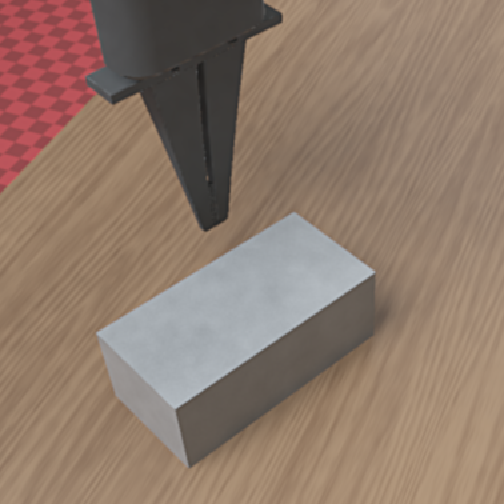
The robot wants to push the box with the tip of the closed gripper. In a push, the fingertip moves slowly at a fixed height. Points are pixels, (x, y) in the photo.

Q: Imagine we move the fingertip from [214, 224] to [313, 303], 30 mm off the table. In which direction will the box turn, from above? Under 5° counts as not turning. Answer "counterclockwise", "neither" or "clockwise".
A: clockwise
